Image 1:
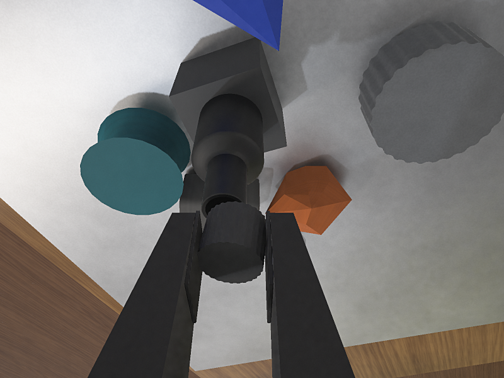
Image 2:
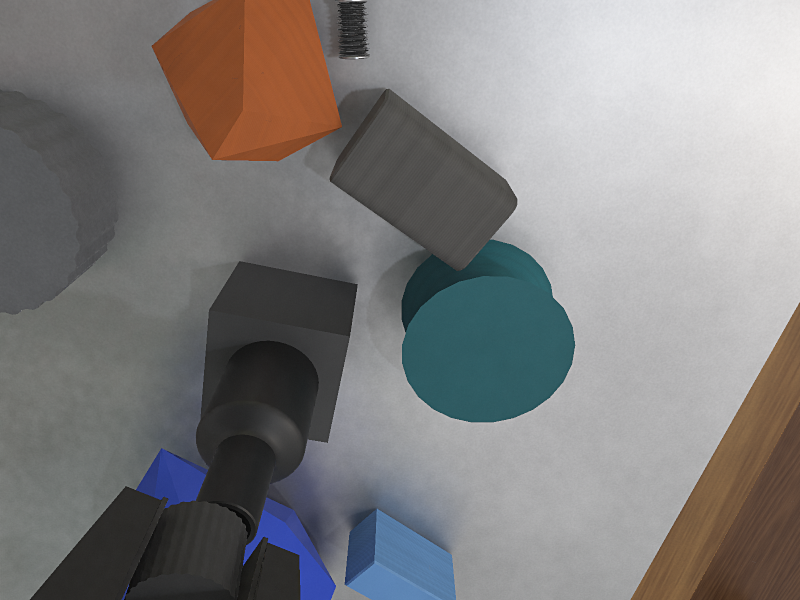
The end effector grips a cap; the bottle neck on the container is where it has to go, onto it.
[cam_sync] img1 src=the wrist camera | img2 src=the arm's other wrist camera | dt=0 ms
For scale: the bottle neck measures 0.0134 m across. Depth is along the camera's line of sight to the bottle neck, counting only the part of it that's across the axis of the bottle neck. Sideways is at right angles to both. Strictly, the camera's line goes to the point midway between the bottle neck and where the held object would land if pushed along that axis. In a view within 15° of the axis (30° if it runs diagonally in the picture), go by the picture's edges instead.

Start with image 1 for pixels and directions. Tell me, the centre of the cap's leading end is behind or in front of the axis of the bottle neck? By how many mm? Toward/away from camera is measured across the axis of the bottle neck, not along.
0.8 mm behind
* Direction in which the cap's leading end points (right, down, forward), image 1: [0.11, -0.67, 0.74]
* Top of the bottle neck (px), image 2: x=222, y=527
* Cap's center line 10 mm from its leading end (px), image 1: x=232, y=250
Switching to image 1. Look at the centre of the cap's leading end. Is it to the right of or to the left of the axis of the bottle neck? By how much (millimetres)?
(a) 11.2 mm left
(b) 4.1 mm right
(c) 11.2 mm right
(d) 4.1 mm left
b
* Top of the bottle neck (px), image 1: x=223, y=210
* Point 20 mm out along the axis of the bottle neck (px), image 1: x=219, y=265
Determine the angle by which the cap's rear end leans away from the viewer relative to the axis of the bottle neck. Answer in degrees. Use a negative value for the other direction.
1
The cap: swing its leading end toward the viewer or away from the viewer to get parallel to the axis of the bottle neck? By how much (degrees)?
1 degree away
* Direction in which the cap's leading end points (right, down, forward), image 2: [-0.10, -0.50, 0.86]
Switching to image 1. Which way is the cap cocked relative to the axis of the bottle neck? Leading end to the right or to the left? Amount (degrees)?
6 degrees right
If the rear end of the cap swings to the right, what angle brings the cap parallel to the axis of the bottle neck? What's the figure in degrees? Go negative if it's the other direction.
6
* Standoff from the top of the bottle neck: 4.3 mm
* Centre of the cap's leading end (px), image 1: x=237, y=223
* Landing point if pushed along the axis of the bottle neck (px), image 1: x=237, y=212
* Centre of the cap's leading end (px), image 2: x=198, y=534
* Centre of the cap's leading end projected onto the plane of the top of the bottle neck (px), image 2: x=205, y=515
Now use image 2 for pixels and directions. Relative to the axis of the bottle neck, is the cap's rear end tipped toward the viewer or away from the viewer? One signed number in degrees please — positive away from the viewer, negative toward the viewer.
0
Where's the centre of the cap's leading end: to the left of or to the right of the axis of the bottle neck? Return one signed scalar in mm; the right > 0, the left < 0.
-3.8
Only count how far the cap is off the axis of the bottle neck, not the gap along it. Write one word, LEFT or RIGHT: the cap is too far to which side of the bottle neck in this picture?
LEFT
